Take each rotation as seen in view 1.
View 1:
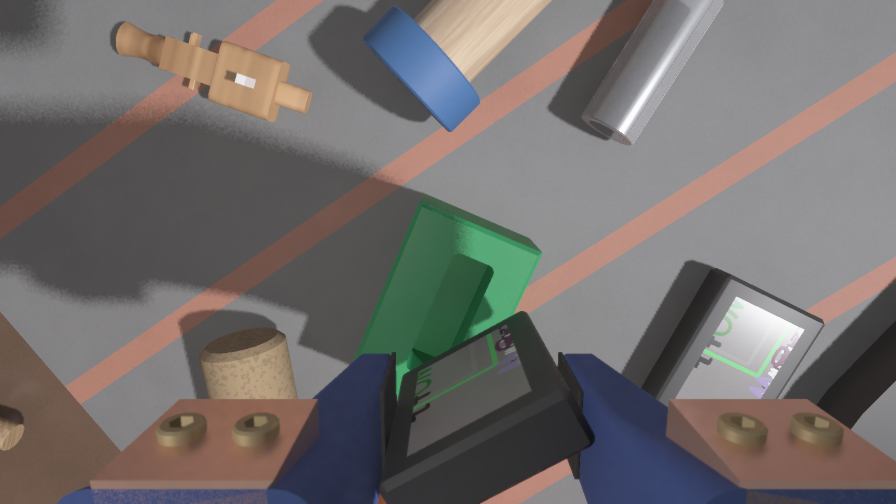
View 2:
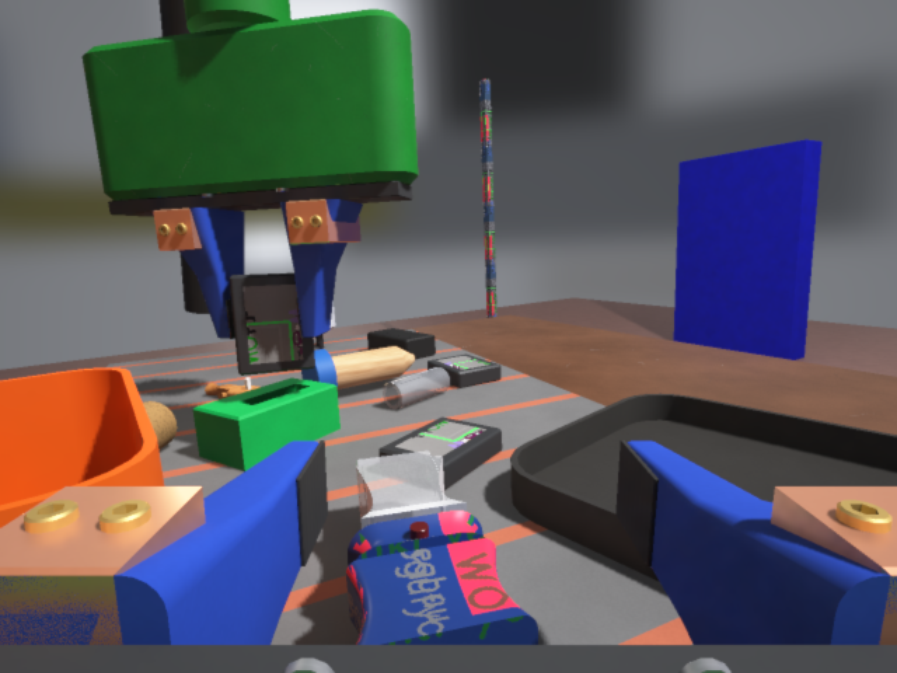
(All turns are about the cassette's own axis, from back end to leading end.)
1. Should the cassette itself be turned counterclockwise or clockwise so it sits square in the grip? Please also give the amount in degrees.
Clockwise, 29 degrees

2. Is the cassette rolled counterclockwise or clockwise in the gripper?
Counterclockwise
